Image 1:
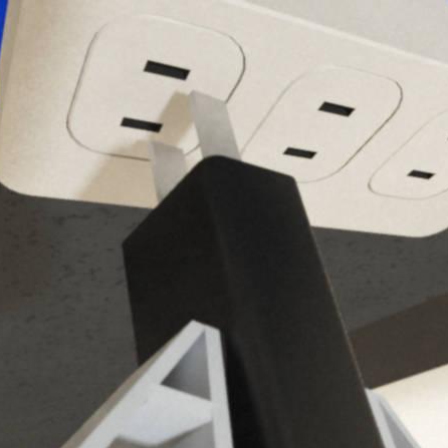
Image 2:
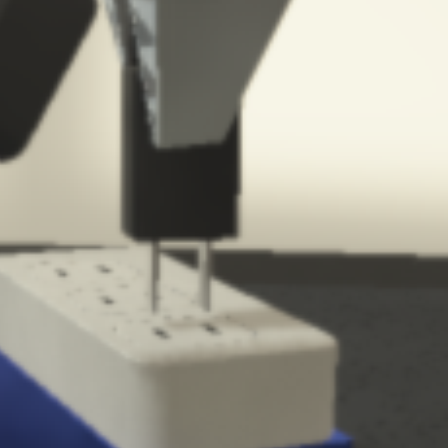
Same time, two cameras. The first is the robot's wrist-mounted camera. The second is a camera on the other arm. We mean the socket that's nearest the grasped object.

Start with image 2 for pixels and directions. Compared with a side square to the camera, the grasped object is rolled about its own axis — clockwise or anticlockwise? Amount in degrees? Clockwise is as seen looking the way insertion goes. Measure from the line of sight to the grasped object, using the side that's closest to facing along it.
Unclear from this view: probably between 0 degrees and 30 degrees anticlockwise. A closer look or another angle would help.
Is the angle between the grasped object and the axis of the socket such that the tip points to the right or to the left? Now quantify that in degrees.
right, 1 degree
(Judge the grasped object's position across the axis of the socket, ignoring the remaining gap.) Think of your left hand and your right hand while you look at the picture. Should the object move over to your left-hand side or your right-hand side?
It should move over to the right-hand side.
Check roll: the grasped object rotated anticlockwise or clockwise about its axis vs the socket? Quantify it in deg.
clockwise, 11 degrees
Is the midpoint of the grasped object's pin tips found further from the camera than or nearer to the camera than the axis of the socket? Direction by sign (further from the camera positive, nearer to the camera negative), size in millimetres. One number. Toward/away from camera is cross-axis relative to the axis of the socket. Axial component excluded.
5
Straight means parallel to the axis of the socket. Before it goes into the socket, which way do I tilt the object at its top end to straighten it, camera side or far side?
Camera side
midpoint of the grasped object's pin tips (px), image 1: (184, 122)
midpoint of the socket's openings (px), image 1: (153, 99)
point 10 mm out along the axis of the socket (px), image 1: (160, 146)
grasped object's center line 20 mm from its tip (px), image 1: (207, 224)
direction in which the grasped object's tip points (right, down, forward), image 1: [-0.20, -0.86, 0.47]
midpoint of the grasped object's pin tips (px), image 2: (178, 310)
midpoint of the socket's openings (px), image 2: (186, 331)
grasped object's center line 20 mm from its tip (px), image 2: (179, 227)
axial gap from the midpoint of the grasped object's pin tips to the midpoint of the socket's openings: 4 mm
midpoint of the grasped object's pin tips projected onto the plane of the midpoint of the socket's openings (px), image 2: (177, 325)
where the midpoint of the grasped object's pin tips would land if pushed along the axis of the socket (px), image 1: (181, 105)
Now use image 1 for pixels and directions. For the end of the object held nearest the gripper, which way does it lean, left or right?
right
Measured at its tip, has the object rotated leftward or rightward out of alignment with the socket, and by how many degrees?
Leftward, 2°
